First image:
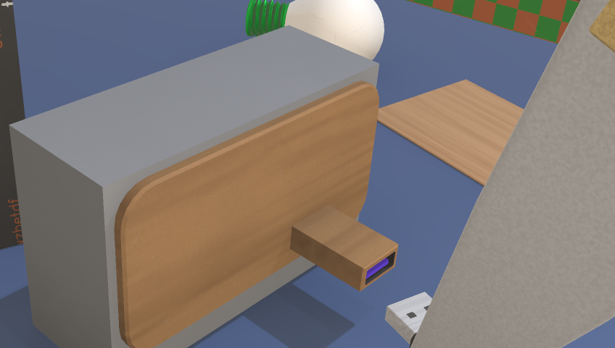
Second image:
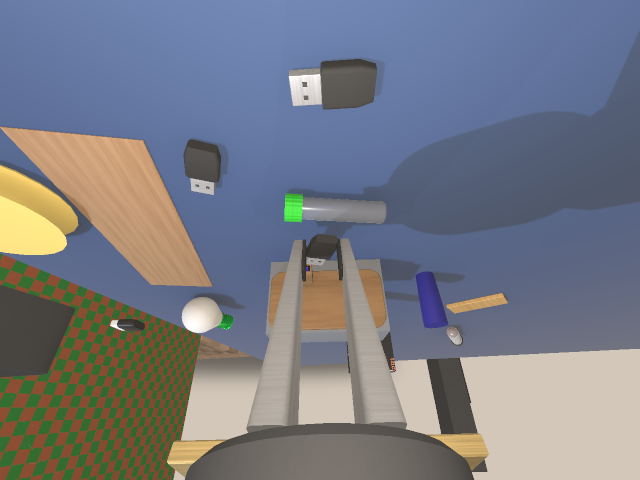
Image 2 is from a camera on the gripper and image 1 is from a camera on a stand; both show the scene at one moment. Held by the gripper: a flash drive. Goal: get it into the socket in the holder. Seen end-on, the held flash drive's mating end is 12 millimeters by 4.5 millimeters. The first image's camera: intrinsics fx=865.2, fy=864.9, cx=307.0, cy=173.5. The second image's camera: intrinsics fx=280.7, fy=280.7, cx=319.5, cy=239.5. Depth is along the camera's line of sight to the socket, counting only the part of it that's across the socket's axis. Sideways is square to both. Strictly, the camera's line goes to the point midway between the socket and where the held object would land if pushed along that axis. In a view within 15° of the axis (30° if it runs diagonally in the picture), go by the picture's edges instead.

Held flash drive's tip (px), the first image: (404, 305)
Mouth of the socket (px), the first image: (380, 268)
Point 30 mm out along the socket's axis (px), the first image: (476, 324)
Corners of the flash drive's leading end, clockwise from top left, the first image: (386, 305), (424, 290), (422, 304), (384, 319)
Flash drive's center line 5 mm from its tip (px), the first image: (417, 317)
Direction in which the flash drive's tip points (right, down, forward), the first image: [-0.53, -0.48, 0.70]
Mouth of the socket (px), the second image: (301, 268)
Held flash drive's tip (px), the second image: (313, 261)
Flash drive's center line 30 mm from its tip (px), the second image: (325, 240)
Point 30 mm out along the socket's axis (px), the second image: (298, 248)
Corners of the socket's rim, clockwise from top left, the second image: (293, 265), (309, 265), (309, 271), (293, 271)
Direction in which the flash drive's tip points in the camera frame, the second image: [-0.26, 0.50, 0.83]
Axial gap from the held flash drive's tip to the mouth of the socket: 14.7 mm
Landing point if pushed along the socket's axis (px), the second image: (314, 270)
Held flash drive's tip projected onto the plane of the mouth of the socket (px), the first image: (358, 277)
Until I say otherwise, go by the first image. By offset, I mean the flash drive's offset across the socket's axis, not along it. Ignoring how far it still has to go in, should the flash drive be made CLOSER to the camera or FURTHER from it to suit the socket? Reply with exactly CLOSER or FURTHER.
FURTHER
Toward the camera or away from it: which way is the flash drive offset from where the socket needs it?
Toward
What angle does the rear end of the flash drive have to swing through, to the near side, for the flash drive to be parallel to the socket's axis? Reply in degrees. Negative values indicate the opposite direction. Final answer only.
-13
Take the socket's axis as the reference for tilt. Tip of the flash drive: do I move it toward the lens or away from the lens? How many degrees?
Toward the lens, 13°
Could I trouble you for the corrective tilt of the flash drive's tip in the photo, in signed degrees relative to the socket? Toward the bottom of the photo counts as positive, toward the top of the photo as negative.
+10°
